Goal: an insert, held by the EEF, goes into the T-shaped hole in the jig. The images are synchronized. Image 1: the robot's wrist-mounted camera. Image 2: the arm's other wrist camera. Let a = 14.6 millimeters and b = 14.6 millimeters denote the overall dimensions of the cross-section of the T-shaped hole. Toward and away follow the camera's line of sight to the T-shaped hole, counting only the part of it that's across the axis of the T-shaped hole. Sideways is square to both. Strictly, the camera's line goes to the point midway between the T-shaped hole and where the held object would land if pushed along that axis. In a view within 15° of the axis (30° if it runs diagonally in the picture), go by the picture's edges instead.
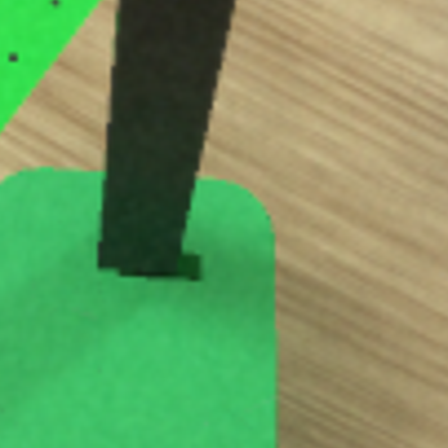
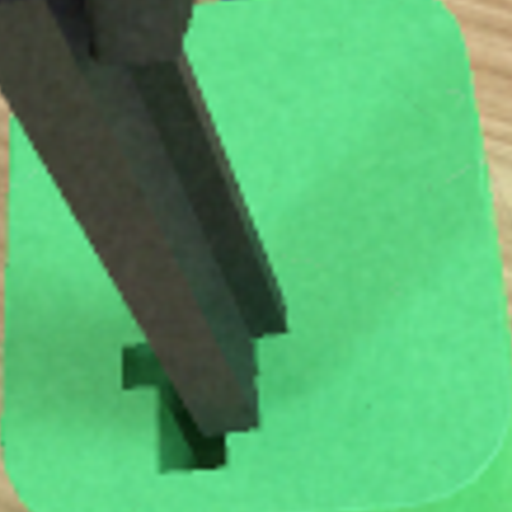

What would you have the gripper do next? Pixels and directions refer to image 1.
Tilt the insert's tail end 2° right and 5° to the near side, pivoting on its leading end. Roll it 2° clockwise, as seen from its tail end. Shift the insert 4 mm right and 2 mm to the far side. Then slide it straight in.
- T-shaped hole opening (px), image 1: (161, 240)
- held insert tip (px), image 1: (136, 236)
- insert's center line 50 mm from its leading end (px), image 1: (158, 82)
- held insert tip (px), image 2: (226, 369)
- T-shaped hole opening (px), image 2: (190, 403)
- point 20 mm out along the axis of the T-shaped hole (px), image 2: (147, 318)
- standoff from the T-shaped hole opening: 5 mm
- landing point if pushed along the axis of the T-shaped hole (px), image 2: (234, 387)
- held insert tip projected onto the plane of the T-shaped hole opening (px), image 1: (134, 245)
